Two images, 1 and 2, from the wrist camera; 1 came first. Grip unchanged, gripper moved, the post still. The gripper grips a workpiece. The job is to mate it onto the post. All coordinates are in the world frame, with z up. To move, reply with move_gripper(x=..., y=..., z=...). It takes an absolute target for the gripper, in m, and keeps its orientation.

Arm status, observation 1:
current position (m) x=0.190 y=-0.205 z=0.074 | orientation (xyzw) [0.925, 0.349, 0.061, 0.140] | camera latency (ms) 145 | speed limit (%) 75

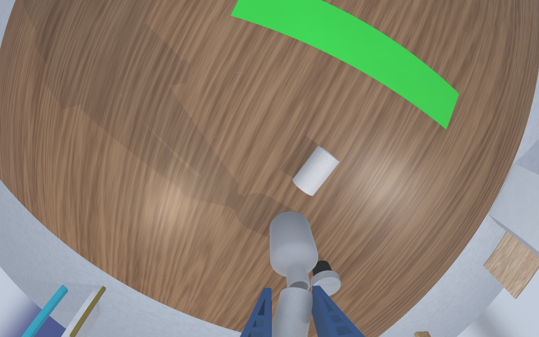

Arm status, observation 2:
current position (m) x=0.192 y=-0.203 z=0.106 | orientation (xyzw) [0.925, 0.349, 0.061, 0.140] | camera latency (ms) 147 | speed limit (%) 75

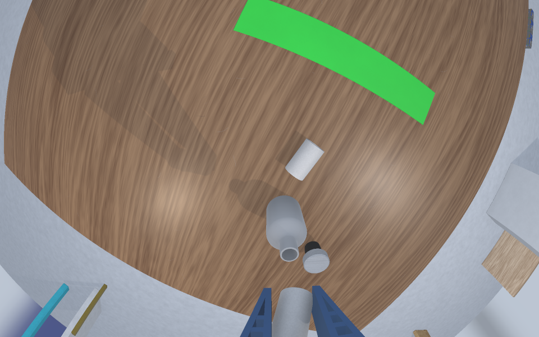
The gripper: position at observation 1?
x=0.190 y=-0.205 z=0.074
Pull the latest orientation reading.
[0.925, 0.349, 0.061, 0.140]
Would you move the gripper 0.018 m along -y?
move_gripper(x=0.192, y=-0.221, z=0.106)
